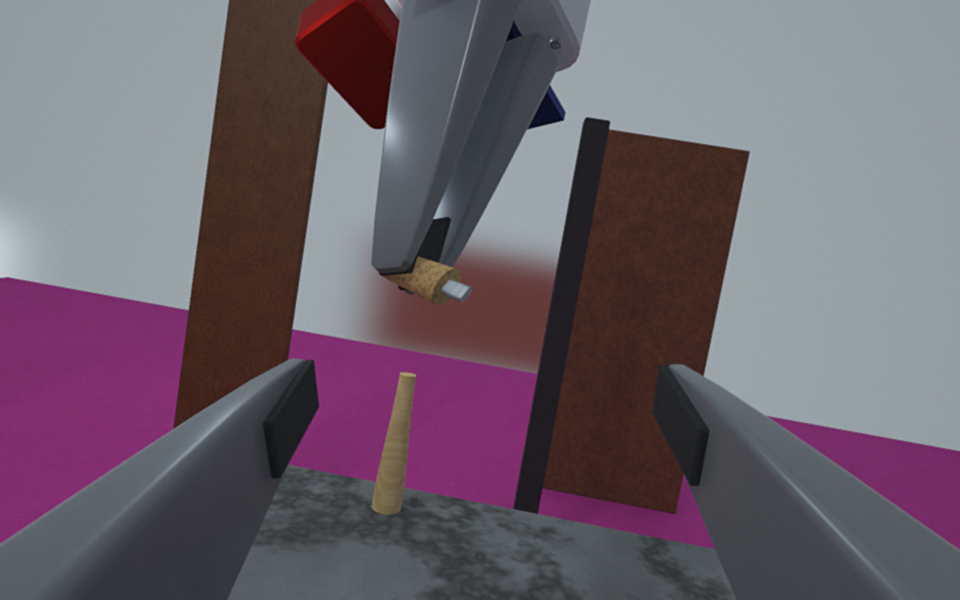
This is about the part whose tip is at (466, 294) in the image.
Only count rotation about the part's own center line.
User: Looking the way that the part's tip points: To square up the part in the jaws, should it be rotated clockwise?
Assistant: Yes
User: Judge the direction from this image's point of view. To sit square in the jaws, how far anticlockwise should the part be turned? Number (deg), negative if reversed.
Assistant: 10.7
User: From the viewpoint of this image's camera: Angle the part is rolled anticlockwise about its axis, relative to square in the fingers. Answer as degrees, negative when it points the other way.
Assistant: -10.7
